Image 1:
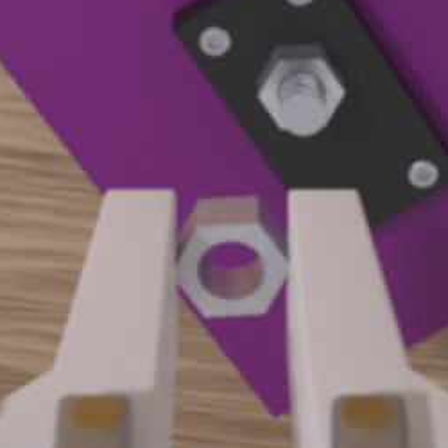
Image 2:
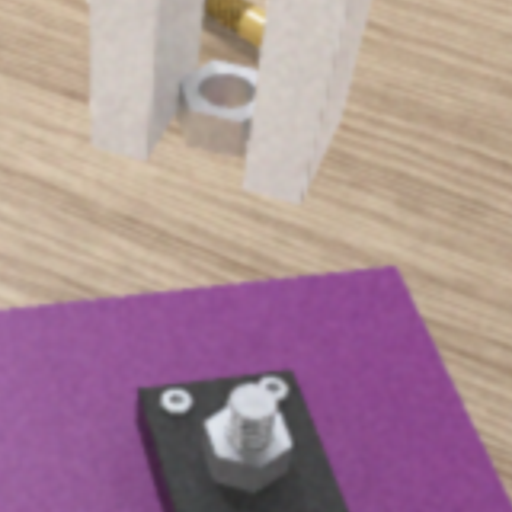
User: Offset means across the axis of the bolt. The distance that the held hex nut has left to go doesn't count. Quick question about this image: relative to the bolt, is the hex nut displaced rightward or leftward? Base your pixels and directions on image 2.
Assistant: It's displaced leftward.
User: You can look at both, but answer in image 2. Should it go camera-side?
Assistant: Yes.
